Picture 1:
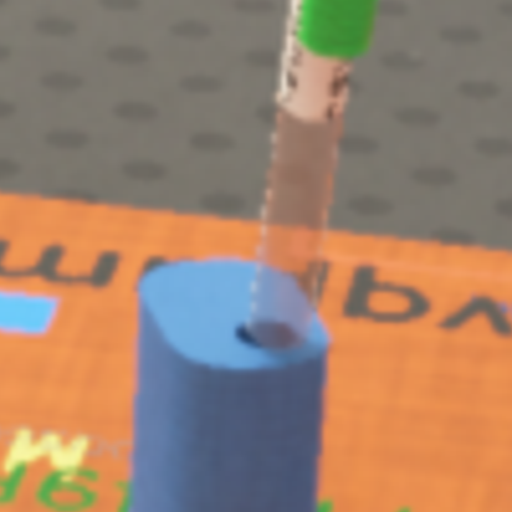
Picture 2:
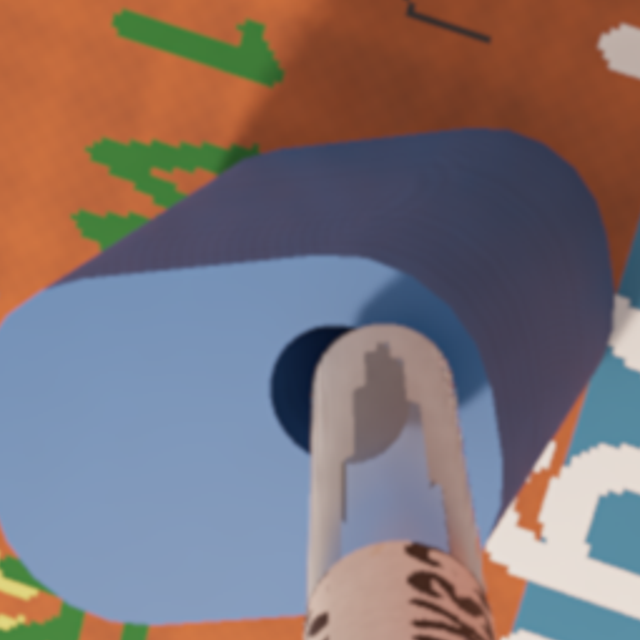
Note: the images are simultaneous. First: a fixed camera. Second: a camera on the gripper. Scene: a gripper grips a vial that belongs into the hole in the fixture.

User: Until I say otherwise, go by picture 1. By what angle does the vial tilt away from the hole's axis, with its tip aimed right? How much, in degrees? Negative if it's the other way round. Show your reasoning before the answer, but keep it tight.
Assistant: Tip at [278, 332]
50 mm back along its center line: [313, 91]
If it were straight, that would be at [297, 47]
The difference has a component of 18.3 px right
At about 6.37 px/mm, that's 18.3 / 6.37 = 2.9 mm
Its tail end leans asin(2.9 / 50) = 3° that way, so its tip points left
Answer: -3
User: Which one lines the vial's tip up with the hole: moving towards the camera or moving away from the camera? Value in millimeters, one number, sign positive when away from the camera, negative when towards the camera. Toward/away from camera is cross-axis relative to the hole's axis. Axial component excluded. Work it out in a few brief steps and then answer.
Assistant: Picture 1: tip at [278, 332], hole at [266, 334]
Picture 2: tip at [383, 389], hole at [339, 395]
Let g be the gap along the axis, d the offset away from picture 1's camera, and s the offset to the right in picture 1
s ≈ 2.0 mm
In picture 1 it looks 0.5 mm out along the axis: 0.9 g + 0.44 d = 0.5
In picture 2 it looks 2.0 mm across the axis (right is positive): -0.84 d - 0.54 s = 2.0
Solving: g = 2.3 mm, d = -3.7 mm
Answer: 3.7
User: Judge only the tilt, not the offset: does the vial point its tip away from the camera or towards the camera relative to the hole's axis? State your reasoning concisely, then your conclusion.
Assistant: If it were straight, the vial would be seen about 64° from end-on
It's seen about 49° from end-on
Its tail end leans 64 - 49 = 15° towards the camera, so its tip points away from the camera
Answer: away
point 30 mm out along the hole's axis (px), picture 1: [277, 167]
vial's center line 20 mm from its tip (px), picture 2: [389, 473]
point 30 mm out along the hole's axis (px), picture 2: [212, 529]
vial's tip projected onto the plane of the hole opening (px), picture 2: [391, 380]
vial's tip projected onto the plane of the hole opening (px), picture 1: [277, 344]
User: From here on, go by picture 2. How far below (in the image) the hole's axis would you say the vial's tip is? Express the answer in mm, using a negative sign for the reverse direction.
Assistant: -1.3
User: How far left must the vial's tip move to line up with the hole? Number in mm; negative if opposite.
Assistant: 4.0
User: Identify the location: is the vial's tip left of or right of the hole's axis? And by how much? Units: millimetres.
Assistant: 4.0 mm right
